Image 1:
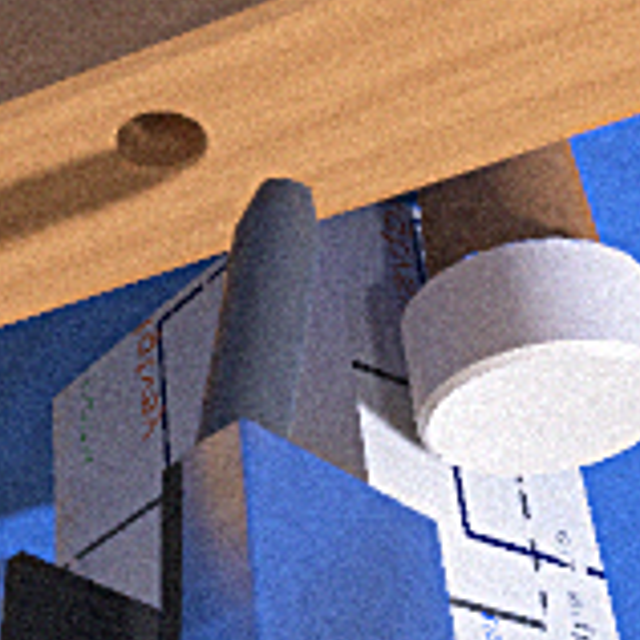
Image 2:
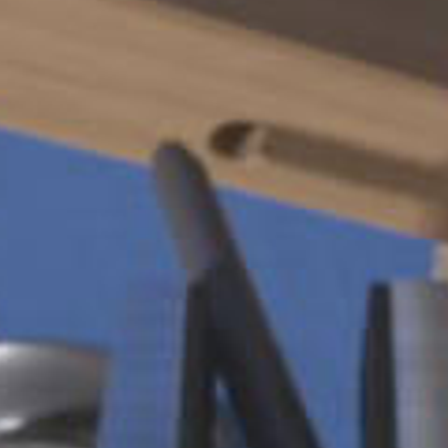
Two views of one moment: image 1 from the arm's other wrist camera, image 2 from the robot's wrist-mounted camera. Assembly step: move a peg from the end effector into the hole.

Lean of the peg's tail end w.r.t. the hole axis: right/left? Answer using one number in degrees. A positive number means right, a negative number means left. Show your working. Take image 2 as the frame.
Tip at (168, 152)
30 mm back along its center line: (241, 341)
If it were straight, that would be at (149, 352)
The difference has a component of 91.9 px right
At about 9.09 px/mm, that's 91.9 / 9.09 = 10.1 mm
Its tail end leans asin(10.1 / 30) = 20° that way, so its tip points left
Final answer: 20
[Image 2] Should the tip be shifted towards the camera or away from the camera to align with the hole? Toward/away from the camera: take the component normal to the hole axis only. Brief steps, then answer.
Image 2: tip at (168, 152), hole at (239, 143)
Image 1: tip at (286, 189), hole at (158, 144)
Let g be the gap along the axis, d the offset away from image 2's camera, and s the offset to the right in image 2
s ≈ -9.1 mm
In image 2 it looks 1.5 mm out along the axis: 0.73 g + 0.68 d + 0.03 s = 1.5
In image 1 it looks 4.5 mm out along the axis: 0.76 g - 0.49 d + 0.41 s = 4.5
Solving: g = 7.4 mm, d = -5.3 mm
Final answer: away
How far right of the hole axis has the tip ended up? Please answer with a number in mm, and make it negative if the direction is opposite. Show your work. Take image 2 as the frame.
Tip at (168, 152), hole at (239, 143)
Gap along the axis ≈ 7.4 mm
Pushed straight in, it lands at (172, 110)
Its miss has a component of 69.1 px left
Scale that way ≈ 7.56 px/mm
Offset = 69.1 / 7.56 = 9.1 mm
Final answer: -9.1
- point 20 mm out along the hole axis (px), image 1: (171, 335)
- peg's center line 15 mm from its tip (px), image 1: (257, 357)
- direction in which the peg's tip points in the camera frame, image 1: [0.18, -0.92, 0.34]
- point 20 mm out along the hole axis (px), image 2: (234, 262)
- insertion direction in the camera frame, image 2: [0.01, -0.73, 0.68]
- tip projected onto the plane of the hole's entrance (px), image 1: (277, 122)
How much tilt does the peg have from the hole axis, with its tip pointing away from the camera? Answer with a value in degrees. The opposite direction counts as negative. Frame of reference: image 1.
-13
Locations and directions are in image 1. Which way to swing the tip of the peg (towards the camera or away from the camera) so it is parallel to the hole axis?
away
